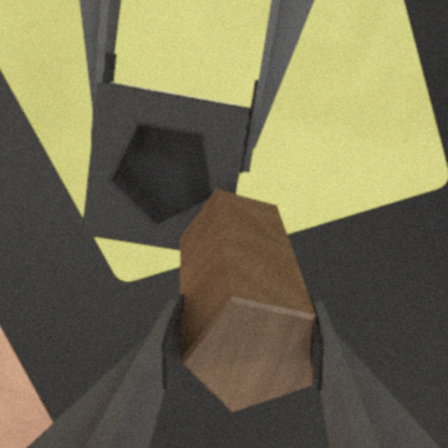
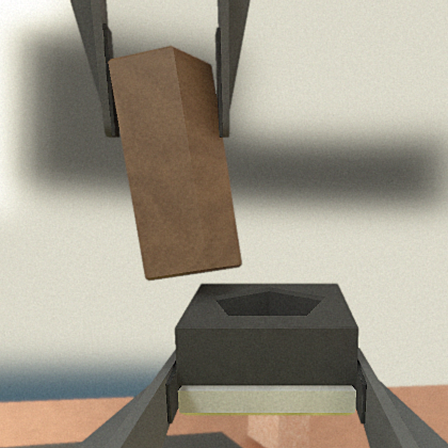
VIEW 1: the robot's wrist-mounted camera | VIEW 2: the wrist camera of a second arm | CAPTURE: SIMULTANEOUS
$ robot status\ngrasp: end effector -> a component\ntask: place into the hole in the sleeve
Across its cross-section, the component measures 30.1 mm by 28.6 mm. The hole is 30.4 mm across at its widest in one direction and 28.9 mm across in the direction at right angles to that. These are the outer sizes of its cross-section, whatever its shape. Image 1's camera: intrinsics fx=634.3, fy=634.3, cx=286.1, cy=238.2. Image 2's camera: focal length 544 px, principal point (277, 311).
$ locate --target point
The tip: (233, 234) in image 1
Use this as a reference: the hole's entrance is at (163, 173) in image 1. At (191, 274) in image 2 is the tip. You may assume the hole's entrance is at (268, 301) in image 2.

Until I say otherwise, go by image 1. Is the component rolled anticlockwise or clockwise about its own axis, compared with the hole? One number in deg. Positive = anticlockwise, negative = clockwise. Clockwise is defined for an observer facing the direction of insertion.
-8

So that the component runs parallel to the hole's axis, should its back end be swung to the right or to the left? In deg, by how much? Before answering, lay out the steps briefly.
Tip at (233, 234)
50 mm back along its center line: (250, 328)
If it were straight, that would be at (224, 286)
The difference has a component of 24.8 px to the right
At about 4.46 px/mm, that's 24.8 / 4.46 = 5.6 mm
Its back end leans asin(5.6 / 50) = 6° that way, so its tip points to the left
=> 6 deg left

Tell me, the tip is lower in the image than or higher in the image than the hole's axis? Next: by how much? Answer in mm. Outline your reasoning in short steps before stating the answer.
Tip at (233, 234), hole at (163, 173)
Gap along the axis ≈ 4.7 mm
Pushed straight in, it lands at (234, 230)
Its miss has a component of 57.6 px toward the bottom of the picture
Scale that way ≈ 3.27 px/mm
Offset = 57.6 / 3.27 = 17.6 mm
=> 17.6 mm lower

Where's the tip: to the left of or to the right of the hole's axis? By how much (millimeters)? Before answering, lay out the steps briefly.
Tip at (233, 234), hole at (163, 173)
Gap along the axis ≈ 4.7 mm
Pushed straight in, it lands at (234, 230)
Its miss has a component of 68.8 px to the right
Scale that way ≈ 3.34 px/mm
Offset = 68.8 / 3.34 = 20.6 mm
=> 20.6 mm right

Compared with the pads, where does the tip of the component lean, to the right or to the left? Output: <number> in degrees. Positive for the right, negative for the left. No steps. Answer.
-7

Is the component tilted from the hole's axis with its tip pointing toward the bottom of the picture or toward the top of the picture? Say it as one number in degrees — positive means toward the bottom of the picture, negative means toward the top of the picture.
-12

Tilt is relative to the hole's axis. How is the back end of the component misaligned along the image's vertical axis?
Tilted down

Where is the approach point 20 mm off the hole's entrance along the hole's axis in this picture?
(152, 183)

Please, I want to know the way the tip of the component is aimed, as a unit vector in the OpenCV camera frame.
[-0.15, -0.44, 0.89]

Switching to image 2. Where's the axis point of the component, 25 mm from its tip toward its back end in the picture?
(177, 191)

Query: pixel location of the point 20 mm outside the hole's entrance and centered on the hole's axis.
(267, 229)

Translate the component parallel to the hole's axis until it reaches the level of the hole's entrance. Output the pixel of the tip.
(191, 289)

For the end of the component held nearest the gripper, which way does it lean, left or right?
left

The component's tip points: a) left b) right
b
